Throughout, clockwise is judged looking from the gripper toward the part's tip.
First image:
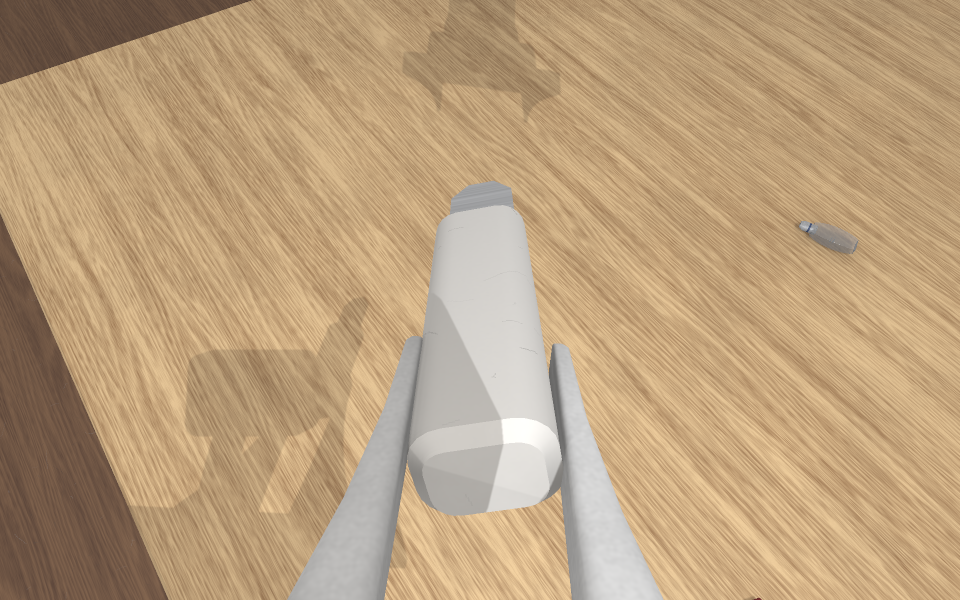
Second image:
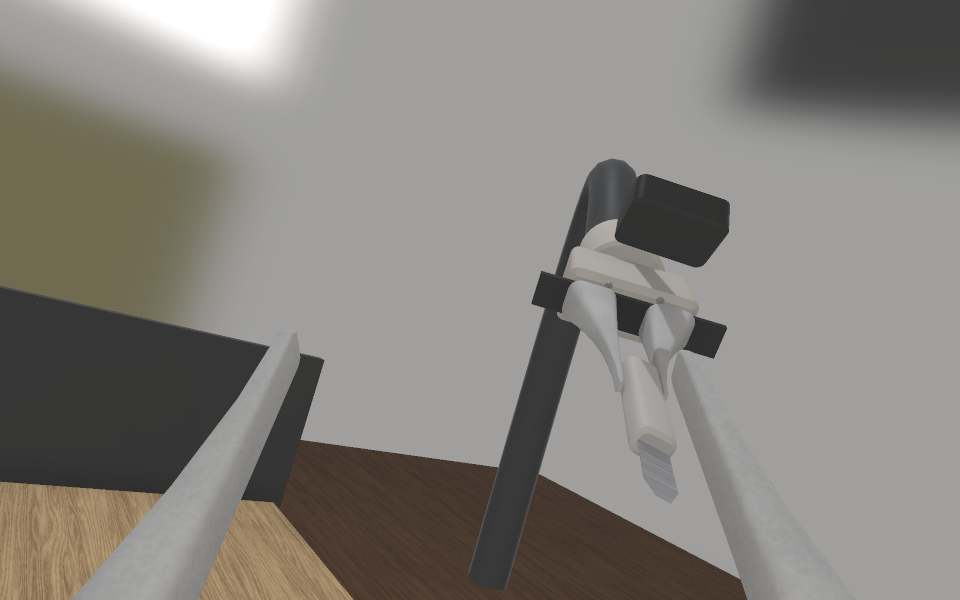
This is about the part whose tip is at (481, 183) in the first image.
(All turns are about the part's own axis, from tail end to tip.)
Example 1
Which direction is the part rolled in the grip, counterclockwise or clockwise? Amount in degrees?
13.4° counterclockwise

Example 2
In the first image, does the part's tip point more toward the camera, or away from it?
Away
